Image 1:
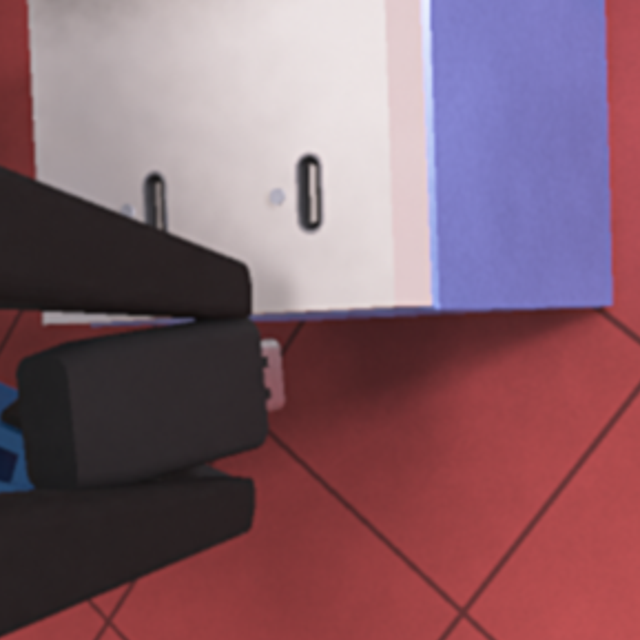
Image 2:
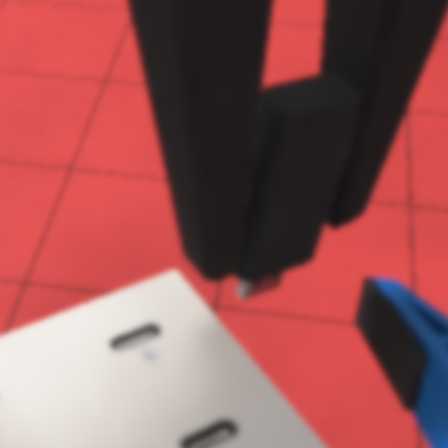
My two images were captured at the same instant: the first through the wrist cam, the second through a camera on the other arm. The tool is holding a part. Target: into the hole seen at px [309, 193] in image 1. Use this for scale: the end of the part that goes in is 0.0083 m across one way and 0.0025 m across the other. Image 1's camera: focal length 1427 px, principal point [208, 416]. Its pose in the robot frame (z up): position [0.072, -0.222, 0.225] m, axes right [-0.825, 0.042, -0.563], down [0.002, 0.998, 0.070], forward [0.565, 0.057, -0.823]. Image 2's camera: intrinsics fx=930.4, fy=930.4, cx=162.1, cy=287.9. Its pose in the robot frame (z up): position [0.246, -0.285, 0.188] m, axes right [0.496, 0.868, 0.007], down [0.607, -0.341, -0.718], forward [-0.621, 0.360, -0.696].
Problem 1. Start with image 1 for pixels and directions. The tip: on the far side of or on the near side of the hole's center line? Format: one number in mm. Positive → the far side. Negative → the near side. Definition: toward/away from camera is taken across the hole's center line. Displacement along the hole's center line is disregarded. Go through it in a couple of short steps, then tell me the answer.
Image 1: tip at [274, 374], hole at [309, 193]
Image 2: tip at [258, 289], hole at [134, 337]
Let g be the gap along the axis, d the offset away from image 1's camera, and s the offset downward in image 1
s ≈ 21.2 mm
In image 1 it looks 1.5 mm out along the axis: 0.51 g + 0.86 d - 0.11 s = 1.5
In image 2 it looks 7.3 mm out along the axis: 0.68 g - 0.67 d + 0.3 s = 7.3
Solving: g = 3.6 mm, d = 2.3 mm
Answer: 2.3

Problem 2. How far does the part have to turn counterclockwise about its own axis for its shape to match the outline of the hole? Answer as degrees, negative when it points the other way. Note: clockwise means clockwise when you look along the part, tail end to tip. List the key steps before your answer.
Across its tip, its midline runs from [271, 339] to [277, 408]
Matched to the hole, that would run from [271, 339] to [277, 408]
So it's rolled about 0°
Answer: 0

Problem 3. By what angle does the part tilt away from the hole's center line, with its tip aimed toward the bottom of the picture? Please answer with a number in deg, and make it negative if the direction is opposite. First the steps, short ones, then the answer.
Tip at [274, 374]
30 mm back along its center line: [101, 413]
If it were straight, that would be at [117, 388]
The difference has a component of 26.2 px toward the bottom of the picture
At about 9.93 px/mm, that's 26.2 / 9.93 = 2.6 mm
Its tail end leans asin(2.6 / 30) = 5° that way, so its tip points toward the top of the picture
Answer: -5

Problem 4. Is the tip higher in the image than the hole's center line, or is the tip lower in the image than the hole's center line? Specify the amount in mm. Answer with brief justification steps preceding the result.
Tip at [274, 374], hole at [309, 193]
Gap along the axis ≈ 3.6 mm
Pushed straight in, it lands at [290, 372]
Its miss has a component of 180.0 px toward the bottom of the picture
Scale that way ≈ 8.5 px/mm
Offset = 180.0 / 8.5 = 21.2 mm
Answer: 21.2 mm lower

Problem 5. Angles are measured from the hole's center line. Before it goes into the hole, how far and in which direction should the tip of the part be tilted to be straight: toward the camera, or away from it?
4° away from the camera

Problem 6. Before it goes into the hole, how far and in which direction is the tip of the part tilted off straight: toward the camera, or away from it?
4° toward the camera

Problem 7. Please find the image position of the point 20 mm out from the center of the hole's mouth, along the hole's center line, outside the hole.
[214, 182]

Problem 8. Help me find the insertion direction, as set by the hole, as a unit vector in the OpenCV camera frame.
[0.56, -0.07, 0.82]

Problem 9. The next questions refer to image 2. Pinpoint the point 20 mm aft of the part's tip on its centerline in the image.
[284, 195]

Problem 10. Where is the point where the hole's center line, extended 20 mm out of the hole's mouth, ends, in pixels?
[132, 242]

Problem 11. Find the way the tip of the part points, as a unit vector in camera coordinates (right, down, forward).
[-0.12, 0.70, 0.71]

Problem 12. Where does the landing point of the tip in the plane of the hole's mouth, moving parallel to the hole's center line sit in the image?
[256, 305]

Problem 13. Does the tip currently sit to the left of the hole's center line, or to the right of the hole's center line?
right

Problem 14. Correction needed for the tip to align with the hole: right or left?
left
